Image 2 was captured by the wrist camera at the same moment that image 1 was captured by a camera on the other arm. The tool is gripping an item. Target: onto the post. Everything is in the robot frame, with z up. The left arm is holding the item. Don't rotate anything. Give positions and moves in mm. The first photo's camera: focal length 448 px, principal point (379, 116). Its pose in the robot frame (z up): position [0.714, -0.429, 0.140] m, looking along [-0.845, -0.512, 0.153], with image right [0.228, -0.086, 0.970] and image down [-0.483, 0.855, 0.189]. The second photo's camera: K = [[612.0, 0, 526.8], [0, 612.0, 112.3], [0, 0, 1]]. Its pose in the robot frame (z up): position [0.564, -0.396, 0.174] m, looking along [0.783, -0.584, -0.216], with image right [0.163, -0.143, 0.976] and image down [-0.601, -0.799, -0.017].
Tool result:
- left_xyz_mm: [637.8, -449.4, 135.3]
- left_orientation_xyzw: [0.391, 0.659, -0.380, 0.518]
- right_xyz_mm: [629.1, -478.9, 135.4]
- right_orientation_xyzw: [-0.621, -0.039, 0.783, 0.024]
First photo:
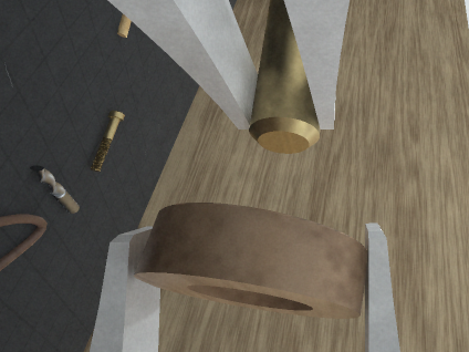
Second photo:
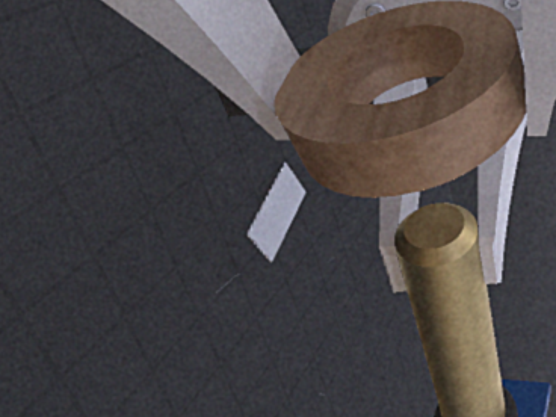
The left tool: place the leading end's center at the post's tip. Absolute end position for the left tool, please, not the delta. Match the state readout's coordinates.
[633.8, -469.8, 134.4]
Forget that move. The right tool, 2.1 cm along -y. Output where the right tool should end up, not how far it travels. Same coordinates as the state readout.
[629.1, -499.9, 135.4]
